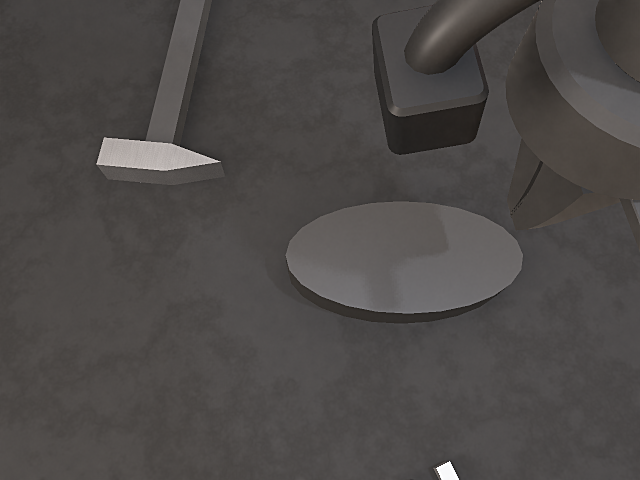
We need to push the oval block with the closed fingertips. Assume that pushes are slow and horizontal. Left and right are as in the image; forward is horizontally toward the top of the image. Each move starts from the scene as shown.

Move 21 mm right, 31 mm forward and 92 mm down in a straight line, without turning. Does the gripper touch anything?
Yes

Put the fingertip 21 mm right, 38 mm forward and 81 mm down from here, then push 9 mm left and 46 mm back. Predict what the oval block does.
It slides, and turns clockwise by about 25° (seen from above).

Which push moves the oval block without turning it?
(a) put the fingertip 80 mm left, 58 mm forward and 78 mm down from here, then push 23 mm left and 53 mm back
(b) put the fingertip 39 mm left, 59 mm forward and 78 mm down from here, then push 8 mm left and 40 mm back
(b)

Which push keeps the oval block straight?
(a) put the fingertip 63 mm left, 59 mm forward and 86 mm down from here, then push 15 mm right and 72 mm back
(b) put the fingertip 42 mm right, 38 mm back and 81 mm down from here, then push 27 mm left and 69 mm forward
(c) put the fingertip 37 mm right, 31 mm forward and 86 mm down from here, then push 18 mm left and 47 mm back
(a)

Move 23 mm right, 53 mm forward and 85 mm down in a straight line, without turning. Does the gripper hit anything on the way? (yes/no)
no
